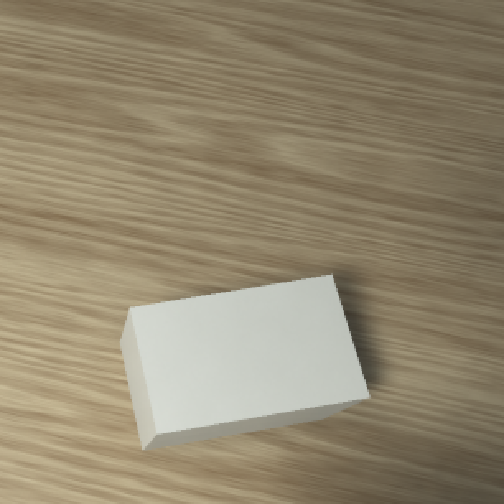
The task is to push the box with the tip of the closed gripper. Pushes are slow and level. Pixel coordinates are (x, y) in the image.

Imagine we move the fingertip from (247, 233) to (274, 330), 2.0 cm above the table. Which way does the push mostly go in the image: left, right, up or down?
down

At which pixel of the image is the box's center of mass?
(232, 367)

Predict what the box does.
It slides, and turns clockwise by about 30° (seen from above).
